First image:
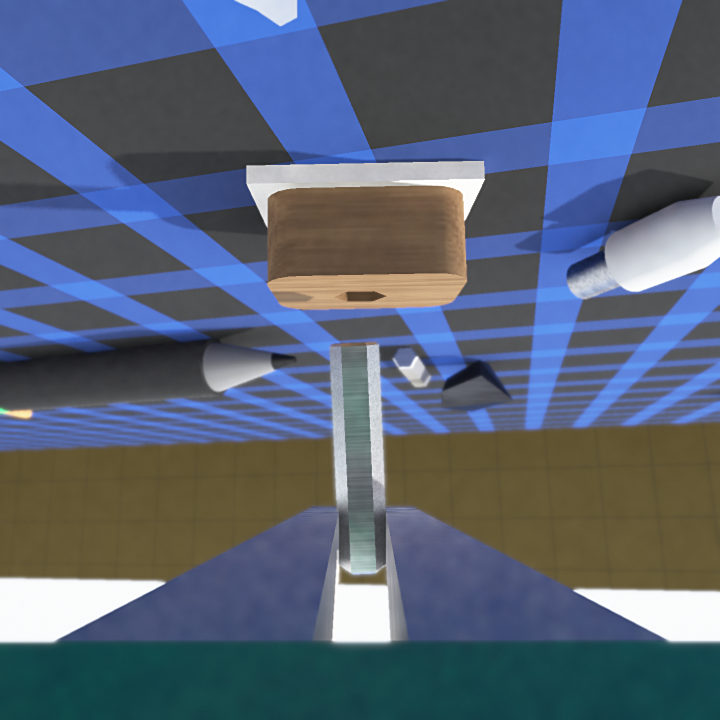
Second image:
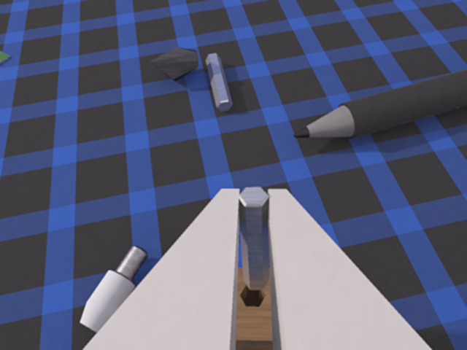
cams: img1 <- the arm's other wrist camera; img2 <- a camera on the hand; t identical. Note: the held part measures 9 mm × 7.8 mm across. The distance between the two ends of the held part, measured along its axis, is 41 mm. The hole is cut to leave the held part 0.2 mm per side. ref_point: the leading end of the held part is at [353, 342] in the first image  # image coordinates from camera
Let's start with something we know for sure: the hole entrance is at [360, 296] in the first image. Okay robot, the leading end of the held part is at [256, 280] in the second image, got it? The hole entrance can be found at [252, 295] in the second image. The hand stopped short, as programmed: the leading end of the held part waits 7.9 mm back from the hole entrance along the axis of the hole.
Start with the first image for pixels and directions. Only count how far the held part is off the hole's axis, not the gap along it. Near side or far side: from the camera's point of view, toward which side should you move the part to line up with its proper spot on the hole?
Near side
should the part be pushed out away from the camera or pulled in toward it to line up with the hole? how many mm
pulled in toward the camera, 2 mm
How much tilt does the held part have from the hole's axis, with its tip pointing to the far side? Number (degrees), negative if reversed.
-9.6
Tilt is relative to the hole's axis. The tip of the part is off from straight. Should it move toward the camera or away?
away
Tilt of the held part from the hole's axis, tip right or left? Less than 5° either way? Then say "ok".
ok
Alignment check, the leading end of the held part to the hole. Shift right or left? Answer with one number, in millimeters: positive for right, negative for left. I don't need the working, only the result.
+1
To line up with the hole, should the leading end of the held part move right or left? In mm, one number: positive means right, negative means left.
+1
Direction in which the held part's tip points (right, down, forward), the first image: [-0.04, -1.00, -0.05]
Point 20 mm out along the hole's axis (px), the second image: [252, 270]
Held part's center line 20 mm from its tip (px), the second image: [255, 244]
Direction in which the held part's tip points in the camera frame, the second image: [0.06, 0.76, 0.65]
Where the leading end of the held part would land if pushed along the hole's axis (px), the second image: [256, 290]
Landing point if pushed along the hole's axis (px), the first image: [353, 299]
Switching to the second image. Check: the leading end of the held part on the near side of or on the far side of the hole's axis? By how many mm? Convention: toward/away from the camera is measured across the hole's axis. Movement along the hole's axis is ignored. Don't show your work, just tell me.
Far side, 2 mm
